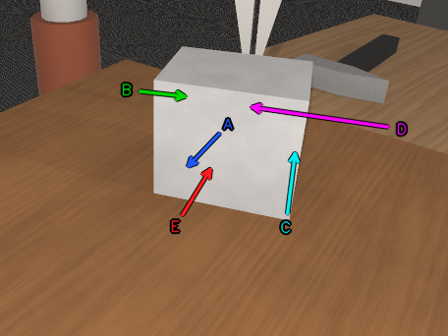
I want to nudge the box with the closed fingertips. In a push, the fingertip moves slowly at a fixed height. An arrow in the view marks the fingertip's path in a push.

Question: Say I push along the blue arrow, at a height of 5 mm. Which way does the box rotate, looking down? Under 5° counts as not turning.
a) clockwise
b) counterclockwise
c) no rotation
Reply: b
